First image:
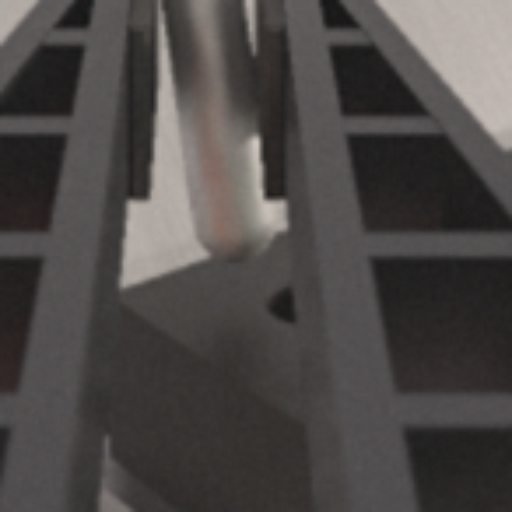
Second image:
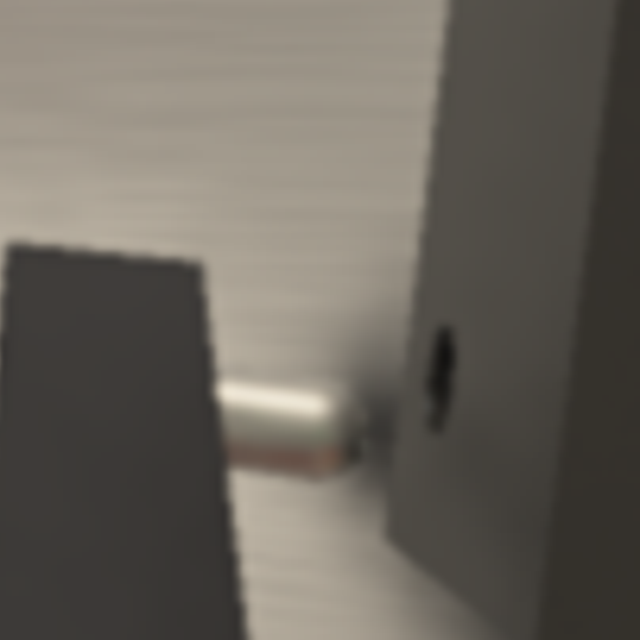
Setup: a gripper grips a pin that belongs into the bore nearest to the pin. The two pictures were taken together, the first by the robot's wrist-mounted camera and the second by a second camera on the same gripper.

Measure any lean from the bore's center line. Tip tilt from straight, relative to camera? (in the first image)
13° toward the camera.

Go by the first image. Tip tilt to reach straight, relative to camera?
13° away from the camera.

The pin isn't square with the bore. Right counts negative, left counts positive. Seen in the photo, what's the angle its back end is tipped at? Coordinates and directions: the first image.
9°

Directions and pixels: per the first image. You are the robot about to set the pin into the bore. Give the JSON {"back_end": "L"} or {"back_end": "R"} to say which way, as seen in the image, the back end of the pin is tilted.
{"back_end": "L"}

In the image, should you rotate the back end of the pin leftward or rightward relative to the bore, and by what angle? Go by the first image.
Rightward, 9°

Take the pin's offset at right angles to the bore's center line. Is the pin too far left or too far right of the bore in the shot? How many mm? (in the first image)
Left, 5.6 mm

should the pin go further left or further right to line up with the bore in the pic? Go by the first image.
further right
